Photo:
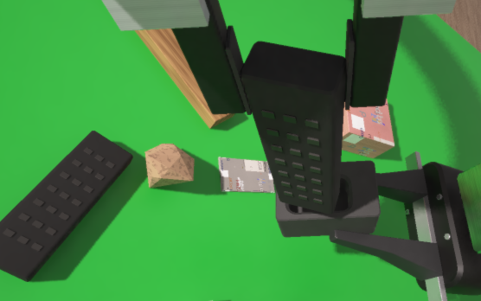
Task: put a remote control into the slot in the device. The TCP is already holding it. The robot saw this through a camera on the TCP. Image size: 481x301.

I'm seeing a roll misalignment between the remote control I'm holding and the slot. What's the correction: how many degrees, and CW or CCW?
18° CCW
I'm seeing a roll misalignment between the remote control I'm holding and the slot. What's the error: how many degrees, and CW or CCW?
18° CW
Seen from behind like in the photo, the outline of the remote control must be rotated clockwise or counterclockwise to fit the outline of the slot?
counterclockwise
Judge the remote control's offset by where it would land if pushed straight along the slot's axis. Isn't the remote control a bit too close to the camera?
Yes
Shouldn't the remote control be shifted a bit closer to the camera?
No
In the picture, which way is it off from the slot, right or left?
left
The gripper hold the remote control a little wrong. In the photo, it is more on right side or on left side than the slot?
Left side
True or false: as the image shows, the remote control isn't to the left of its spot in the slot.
False
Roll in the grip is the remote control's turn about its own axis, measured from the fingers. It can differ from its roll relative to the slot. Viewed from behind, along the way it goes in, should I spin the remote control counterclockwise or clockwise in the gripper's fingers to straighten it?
counterclockwise
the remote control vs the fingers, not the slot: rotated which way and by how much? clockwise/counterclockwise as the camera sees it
clockwise, 18°
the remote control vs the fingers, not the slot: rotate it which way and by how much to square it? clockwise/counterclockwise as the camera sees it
counterclockwise, 18°
